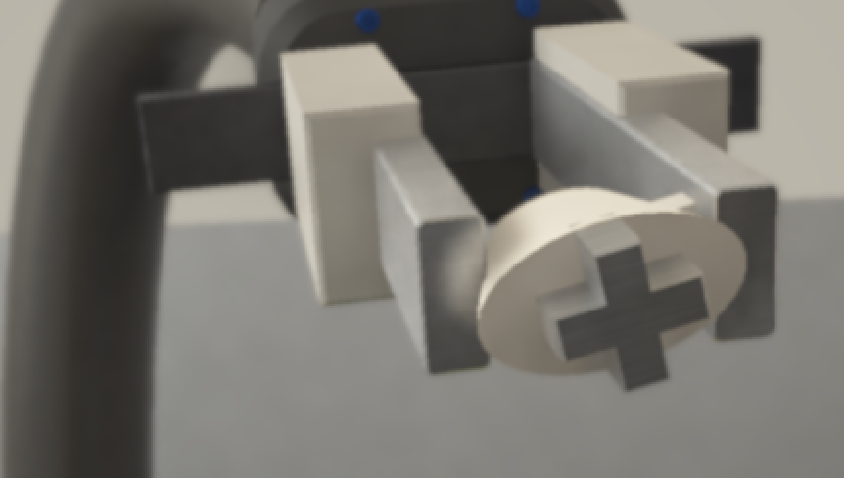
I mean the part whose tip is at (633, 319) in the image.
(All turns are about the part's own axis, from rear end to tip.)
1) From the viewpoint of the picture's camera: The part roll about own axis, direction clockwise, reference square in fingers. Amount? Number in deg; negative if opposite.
-11
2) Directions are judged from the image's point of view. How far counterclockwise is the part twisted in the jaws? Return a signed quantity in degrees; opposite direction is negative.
11
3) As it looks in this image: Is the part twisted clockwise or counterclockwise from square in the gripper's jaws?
counterclockwise
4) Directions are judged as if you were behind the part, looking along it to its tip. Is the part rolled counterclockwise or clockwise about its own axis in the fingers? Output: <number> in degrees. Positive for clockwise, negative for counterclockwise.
11
